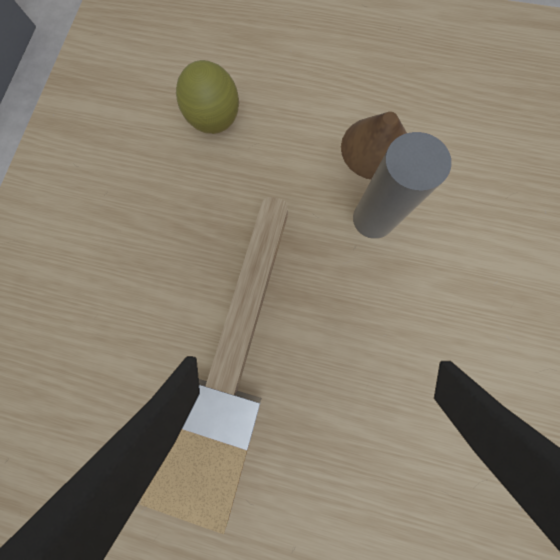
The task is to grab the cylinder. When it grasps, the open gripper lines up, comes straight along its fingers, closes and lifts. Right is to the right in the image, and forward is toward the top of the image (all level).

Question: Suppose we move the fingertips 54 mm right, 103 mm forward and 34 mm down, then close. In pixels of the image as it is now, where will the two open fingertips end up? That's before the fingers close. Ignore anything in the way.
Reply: (316, 185) and (482, 183)

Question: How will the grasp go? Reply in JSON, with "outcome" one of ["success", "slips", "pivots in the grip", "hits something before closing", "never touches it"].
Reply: {"outcome": "success"}
